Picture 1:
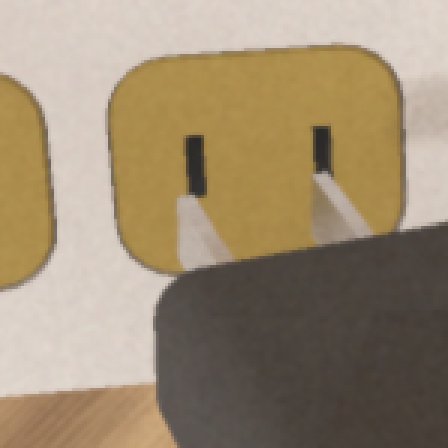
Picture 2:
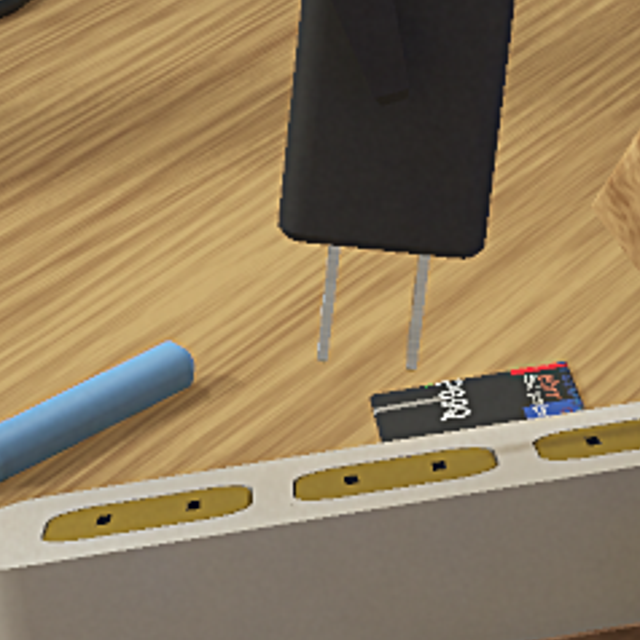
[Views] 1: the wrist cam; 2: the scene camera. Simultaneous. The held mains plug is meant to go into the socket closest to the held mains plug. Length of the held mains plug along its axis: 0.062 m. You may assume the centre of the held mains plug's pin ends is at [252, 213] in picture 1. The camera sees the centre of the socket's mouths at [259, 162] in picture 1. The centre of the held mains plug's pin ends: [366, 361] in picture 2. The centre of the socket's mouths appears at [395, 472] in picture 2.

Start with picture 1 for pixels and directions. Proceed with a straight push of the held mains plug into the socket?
No. Tilt the held mains plug's tail end 13.8° left and 8.7° toward the camera, pivoting on its tip. Shift the held mains plug 1.5 mm right and 1.8 mm away from the camera. Then guide it straight in.
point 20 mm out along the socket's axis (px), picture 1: [273, 243]
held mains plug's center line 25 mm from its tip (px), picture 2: [385, 193]
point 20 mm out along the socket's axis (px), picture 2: [374, 338]
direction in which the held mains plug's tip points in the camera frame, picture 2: [-0.14, 0.96, 0.22]
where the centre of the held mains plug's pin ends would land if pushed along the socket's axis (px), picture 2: [383, 472]
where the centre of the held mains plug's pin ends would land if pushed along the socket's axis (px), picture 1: [242, 148]
